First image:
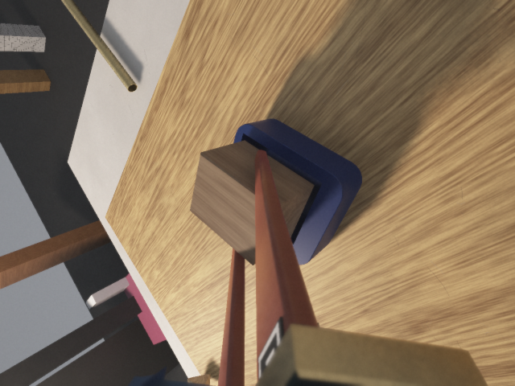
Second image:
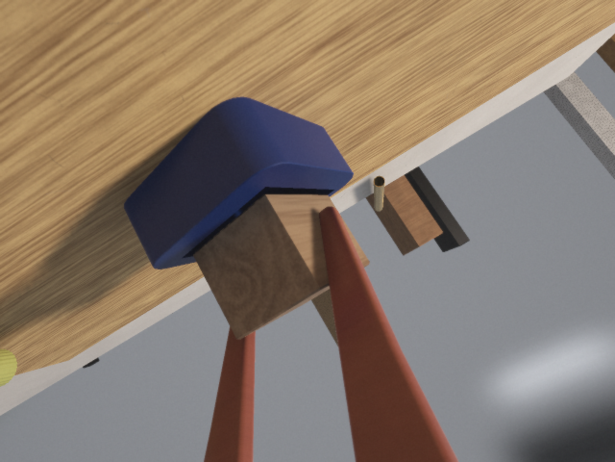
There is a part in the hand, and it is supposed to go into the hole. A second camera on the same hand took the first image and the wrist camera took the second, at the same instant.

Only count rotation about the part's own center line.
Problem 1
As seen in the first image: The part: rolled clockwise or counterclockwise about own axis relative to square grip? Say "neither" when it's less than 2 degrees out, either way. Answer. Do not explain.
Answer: neither
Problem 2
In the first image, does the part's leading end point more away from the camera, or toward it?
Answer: away
